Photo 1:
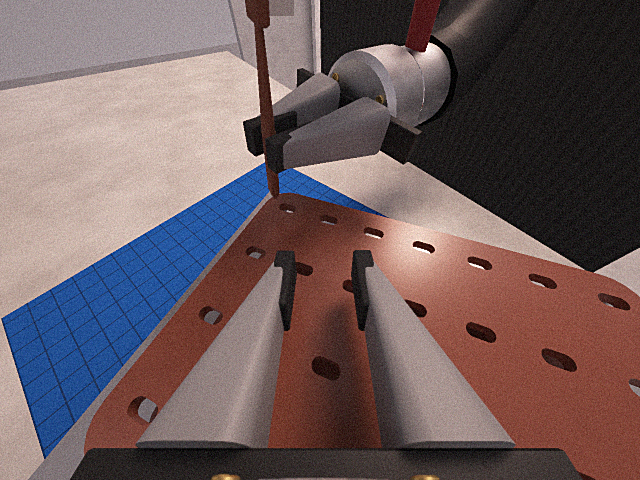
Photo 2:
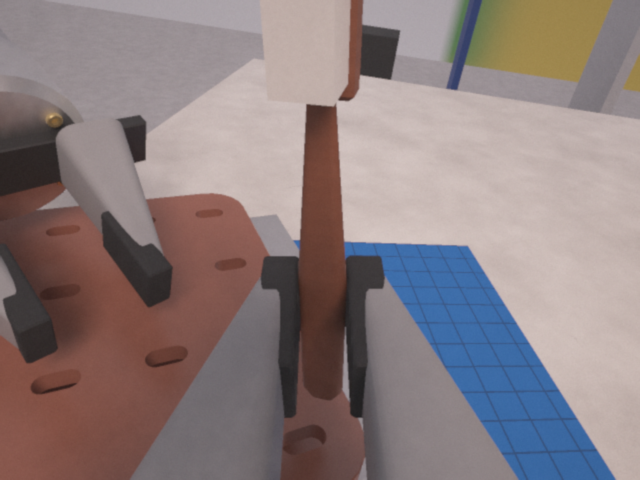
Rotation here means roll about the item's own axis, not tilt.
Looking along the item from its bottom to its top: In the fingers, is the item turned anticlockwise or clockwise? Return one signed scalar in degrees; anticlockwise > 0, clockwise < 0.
14.5

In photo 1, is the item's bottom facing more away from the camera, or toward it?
away

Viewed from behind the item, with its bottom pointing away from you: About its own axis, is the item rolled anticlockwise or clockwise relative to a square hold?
clockwise
